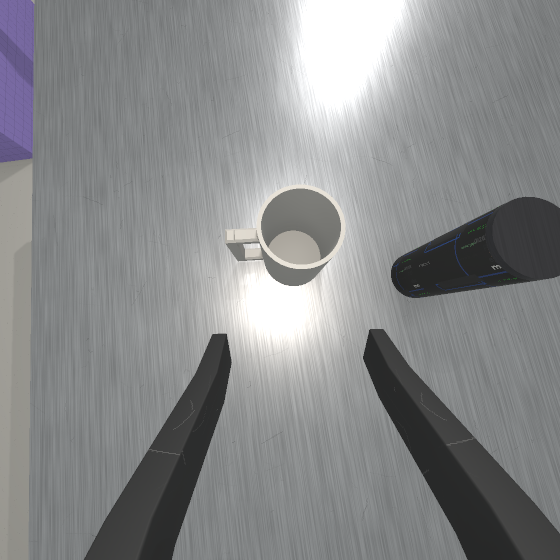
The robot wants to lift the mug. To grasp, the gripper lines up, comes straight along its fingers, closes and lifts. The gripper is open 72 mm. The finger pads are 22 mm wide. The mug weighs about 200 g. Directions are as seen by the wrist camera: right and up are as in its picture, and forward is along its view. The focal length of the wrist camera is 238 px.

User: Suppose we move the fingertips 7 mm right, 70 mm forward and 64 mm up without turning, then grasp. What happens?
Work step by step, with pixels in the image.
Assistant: Open fingertips: [256, 246] and [343, 244]
Their height above the table: 85 mm
Way in: clear.
The fingers overlap it by 23 mm from their tips.
Width at the pads: 67 mm
Once gripped, the pads press on it about 10° from head-on.
Weight: about 200 g
Center of mass: [289, 246]
The pads can hold that.
Answer: It's held firmly, and lifts cleanly.

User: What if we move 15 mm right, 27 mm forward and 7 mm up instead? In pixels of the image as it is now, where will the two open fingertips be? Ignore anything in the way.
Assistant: [261, 325] and [373, 322]

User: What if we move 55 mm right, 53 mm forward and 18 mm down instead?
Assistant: [318, 352] and [414, 349]
